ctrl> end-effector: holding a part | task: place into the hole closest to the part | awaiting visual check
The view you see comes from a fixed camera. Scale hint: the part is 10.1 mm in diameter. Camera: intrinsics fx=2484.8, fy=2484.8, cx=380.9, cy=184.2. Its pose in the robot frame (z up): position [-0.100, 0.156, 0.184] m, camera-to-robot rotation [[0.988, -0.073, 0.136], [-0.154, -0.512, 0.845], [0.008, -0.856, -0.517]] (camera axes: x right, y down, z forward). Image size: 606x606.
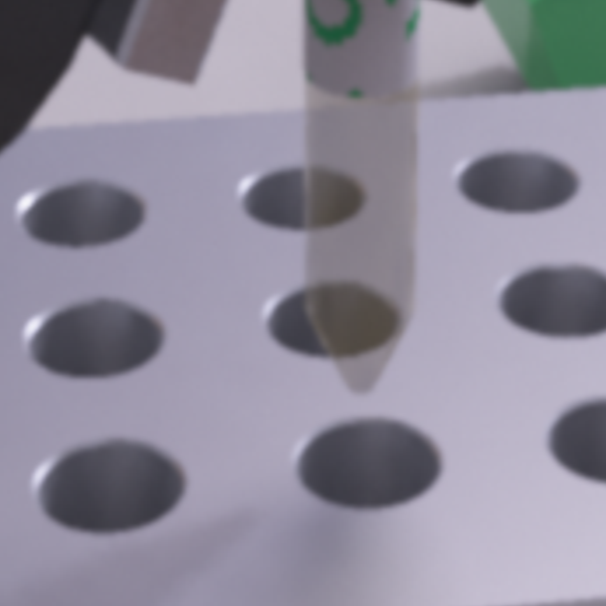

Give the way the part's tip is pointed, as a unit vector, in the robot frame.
[0.00, 0.00, -1.00]
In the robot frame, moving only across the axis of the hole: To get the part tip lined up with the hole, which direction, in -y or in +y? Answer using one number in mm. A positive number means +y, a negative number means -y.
-0.9
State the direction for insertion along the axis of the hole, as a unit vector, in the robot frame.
[0.00, 0.00, -1.00]
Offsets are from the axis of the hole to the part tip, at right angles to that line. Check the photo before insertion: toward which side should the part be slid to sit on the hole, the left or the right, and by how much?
The right, 0.7 mm
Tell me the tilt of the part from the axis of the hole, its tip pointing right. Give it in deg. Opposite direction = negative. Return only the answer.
0
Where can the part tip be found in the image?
(360, 386)
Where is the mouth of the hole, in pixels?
(367, 461)
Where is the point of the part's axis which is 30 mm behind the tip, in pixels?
(361, 110)
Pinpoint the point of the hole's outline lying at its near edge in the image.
(367, 506)
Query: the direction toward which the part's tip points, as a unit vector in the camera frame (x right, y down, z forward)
[-0.01, 0.86, 0.51]
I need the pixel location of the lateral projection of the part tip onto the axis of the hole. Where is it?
(368, 391)
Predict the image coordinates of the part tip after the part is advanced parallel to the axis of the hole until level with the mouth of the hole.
(360, 456)
